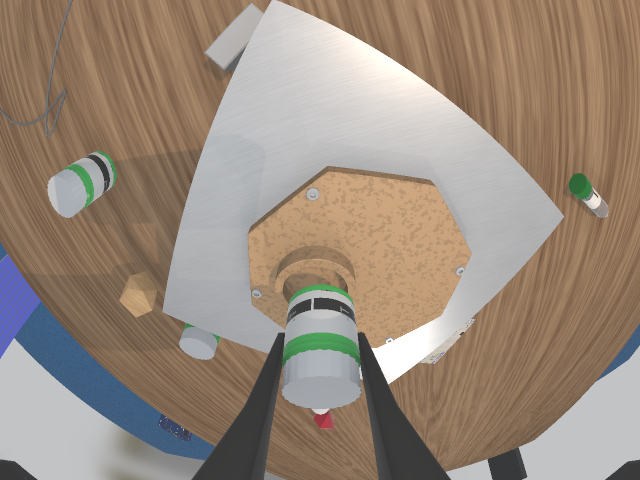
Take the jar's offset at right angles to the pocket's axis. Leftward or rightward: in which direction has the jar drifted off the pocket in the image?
Rightward

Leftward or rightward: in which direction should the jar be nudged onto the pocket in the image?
Leftward
